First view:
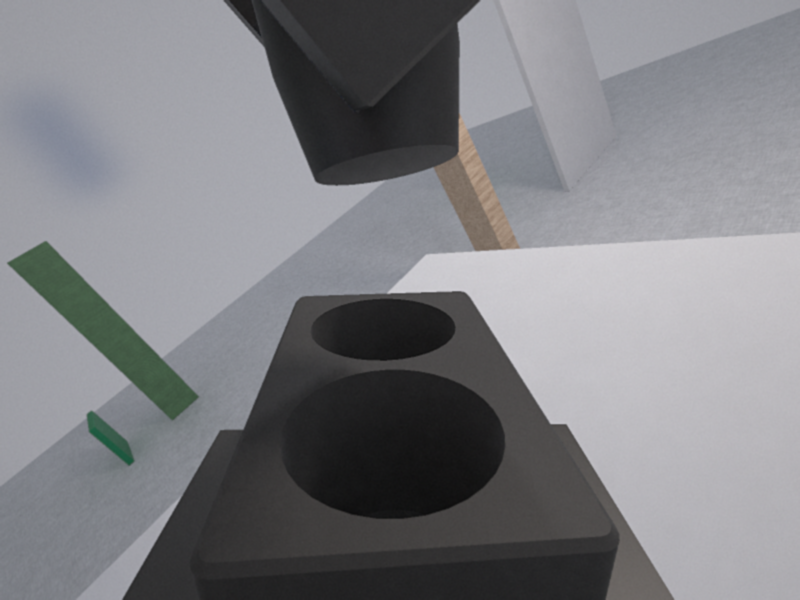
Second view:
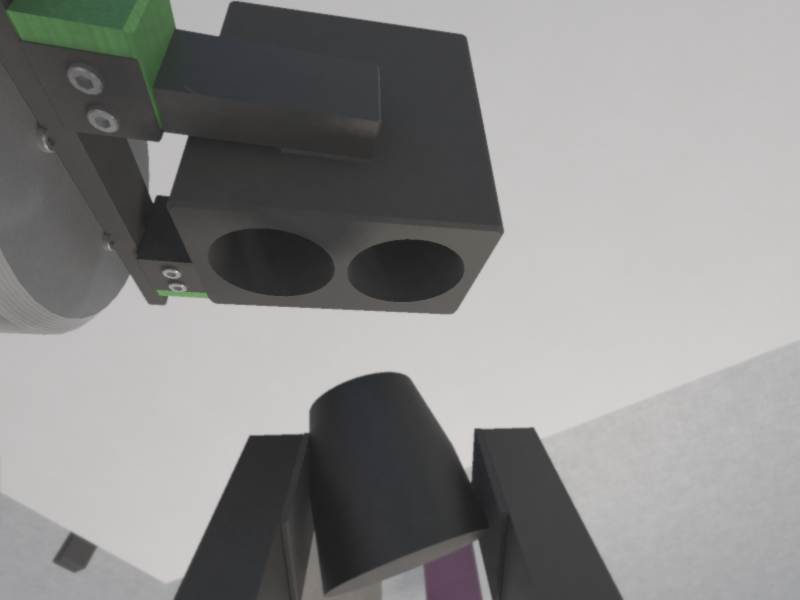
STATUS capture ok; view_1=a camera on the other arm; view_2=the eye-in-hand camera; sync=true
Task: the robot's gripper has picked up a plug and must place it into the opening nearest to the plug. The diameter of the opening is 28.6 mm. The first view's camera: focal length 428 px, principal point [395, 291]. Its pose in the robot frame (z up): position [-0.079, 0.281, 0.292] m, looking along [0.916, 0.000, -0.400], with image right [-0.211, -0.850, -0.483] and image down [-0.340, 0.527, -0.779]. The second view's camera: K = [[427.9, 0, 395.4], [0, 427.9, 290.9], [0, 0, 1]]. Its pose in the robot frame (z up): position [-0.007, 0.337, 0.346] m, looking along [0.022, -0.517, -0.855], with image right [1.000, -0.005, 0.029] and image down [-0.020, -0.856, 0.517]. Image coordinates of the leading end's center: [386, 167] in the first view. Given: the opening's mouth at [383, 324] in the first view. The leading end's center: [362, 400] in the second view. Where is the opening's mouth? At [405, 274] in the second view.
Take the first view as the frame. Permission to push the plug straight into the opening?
Not yet. Swing the plug's back end 10° to the right and 15° toward the viewer, pivoting on its leading end. Shift the plug 1.1 mm to the left and 10.2 mm away from the viewer. Then guide it straight in.
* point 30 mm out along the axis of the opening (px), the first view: [380, 168]
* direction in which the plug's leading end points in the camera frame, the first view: [0.19, 0.98, 0.09]
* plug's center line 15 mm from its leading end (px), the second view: [384, 472]
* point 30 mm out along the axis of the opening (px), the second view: [411, 395]
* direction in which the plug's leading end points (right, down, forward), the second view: [-0.32, -0.76, 0.57]
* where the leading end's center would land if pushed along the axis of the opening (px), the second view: [363, 273]
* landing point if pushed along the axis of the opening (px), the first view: [389, 349]

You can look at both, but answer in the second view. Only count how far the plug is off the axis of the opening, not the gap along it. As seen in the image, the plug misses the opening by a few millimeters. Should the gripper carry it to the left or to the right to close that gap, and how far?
To the right, 10.2 mm

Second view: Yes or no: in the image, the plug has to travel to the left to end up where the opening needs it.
No
